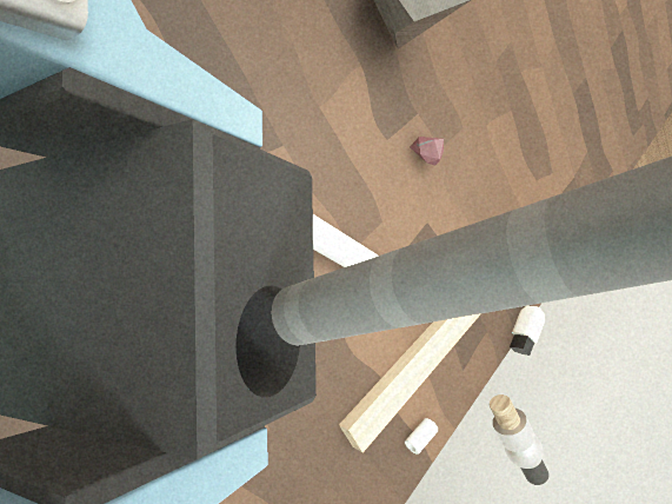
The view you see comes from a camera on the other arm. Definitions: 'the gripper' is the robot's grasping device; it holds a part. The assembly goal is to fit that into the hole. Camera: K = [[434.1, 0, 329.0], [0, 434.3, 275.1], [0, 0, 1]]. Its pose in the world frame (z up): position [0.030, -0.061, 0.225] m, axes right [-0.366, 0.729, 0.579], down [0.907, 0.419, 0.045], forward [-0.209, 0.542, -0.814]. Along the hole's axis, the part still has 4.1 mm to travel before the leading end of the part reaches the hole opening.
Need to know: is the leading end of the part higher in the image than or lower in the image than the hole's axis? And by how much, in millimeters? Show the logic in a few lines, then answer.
Tip at (296, 315), hole at (271, 340)
Gap along the axis ≈ 4.1 mm
Pushed straight in, it lands at (266, 314)
Its miss has a component of 25.5 px up in the image
Scale that way ≈ 8.56 px/mm
Offset = 25.5 / 8.56 = 3.0 mm
=> 3.0 mm higher

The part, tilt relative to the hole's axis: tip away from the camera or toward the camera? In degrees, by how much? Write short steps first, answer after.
If it were straight, the part would be seen about 58° from end-on
It's seen about 39° from end-on
Its back end leans 58 - 39 = 19° toward the camera, so its tip points away from the camera
=> 19° away

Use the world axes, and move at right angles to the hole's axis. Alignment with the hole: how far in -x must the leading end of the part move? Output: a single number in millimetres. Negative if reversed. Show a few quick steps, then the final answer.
Move down in the image ≈ 3.0 mm, along [0.94, 0.32, 0.13]
Move away from the camera ≈ 1.3 mm, along [-0.24, 0.86, -0.44]
x: 3.0 × 0.94 + 1.3 × -0.24 = 2.5 mm
=> -2.5

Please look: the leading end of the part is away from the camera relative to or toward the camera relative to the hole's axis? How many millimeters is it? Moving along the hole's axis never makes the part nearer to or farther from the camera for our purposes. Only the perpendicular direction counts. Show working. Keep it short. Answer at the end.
Tip at (296, 315), hole at (271, 340)
Gap along the axis ≈ 4.1 mm
Pushed straight in, it lands at (266, 314)
Its miss has a component of 6.4 px toward the camera
Scale that way ≈ 4.96 px/mm
Offset = 6.4 / 4.96 = 1.3 mm
=> 1.3 mm toward

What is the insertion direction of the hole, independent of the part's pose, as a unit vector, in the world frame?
[0.25, -0.38, -0.89]

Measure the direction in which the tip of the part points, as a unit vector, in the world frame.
[0.30, -0.01, -0.95]

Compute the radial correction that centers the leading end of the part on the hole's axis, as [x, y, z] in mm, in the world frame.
[2.5, 2.1, -0.2]
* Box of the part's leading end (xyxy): [271, 286, 318, 345]
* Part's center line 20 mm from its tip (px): (450, 275)
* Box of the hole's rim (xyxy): [236, 285, 300, 397]
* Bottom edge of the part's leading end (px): (297, 345)
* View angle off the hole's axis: 55°
